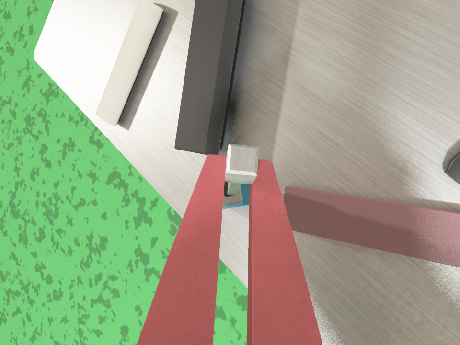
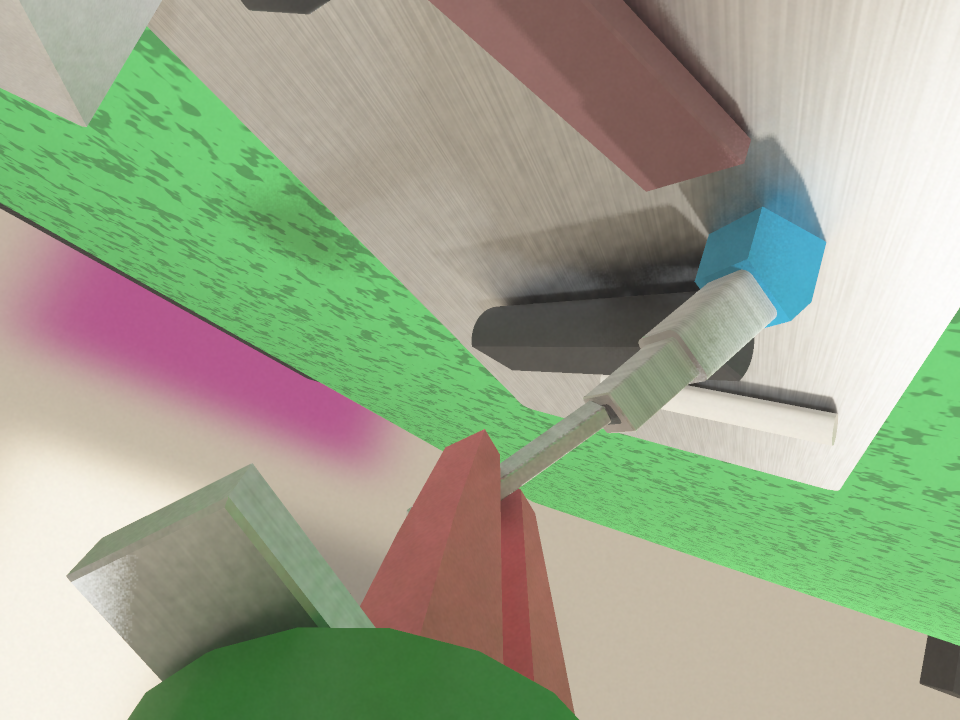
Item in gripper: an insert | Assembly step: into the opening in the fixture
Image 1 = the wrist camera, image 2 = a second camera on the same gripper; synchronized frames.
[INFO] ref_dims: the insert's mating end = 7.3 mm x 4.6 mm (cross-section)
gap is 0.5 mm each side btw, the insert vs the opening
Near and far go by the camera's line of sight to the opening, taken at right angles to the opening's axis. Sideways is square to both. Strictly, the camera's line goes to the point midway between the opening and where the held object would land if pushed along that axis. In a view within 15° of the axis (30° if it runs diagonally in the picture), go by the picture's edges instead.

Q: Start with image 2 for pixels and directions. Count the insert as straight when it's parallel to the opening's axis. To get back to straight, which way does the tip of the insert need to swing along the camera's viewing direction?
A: Away from the camera
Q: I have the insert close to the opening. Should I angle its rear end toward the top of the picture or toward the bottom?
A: Bottom
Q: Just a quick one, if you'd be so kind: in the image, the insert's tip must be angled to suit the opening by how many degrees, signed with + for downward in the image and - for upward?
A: -5°
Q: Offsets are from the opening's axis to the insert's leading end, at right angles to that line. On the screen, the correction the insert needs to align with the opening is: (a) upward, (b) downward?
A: (b) downward
